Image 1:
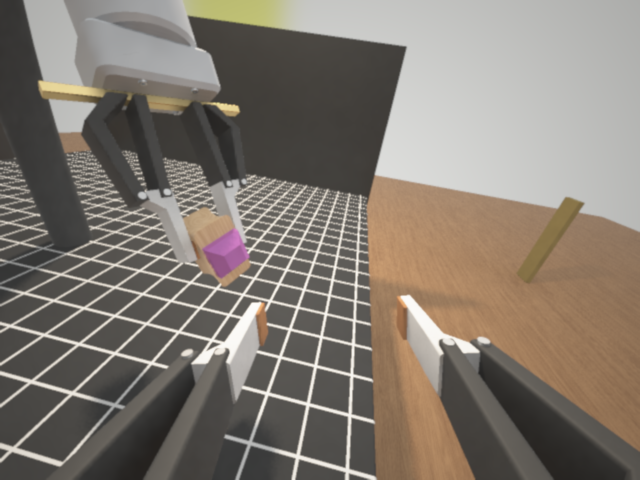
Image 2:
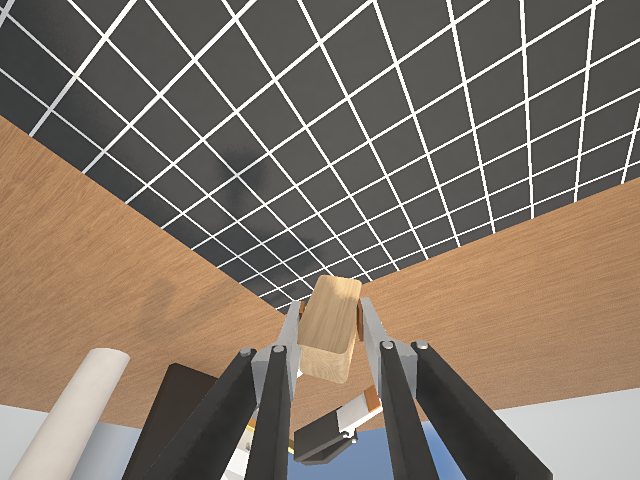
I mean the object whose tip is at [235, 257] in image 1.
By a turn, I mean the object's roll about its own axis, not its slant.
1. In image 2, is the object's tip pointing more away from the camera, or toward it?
away

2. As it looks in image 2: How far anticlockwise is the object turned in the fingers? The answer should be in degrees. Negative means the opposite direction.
-17

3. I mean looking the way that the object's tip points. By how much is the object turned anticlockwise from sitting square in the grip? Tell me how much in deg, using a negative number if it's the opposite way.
-17

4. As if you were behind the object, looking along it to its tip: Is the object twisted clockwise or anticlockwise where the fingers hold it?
clockwise
